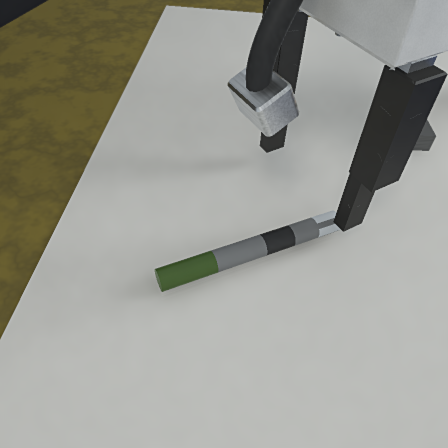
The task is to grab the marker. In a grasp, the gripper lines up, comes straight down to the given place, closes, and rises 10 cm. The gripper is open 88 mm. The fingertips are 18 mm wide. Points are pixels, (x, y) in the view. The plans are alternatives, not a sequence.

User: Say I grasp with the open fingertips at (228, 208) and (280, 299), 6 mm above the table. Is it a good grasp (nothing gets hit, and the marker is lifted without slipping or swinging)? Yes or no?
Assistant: Yes

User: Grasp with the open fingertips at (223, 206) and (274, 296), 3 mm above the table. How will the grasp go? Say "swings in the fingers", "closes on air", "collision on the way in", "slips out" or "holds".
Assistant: holds

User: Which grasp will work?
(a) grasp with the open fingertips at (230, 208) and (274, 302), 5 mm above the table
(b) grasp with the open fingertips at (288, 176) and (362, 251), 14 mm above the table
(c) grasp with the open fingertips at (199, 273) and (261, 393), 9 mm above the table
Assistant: (a)

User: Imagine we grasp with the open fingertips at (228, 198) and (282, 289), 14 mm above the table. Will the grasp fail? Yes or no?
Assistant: Yes

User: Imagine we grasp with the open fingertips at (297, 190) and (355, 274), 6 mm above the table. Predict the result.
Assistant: It's held firmly, and lifts cleanly.

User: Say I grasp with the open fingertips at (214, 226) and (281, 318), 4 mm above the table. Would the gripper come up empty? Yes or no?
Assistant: No

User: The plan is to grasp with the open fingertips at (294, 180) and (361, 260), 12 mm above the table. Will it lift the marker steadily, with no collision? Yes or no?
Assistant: No

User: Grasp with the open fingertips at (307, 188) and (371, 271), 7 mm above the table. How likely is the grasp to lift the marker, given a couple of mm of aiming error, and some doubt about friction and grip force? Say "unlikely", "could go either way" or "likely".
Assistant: likely
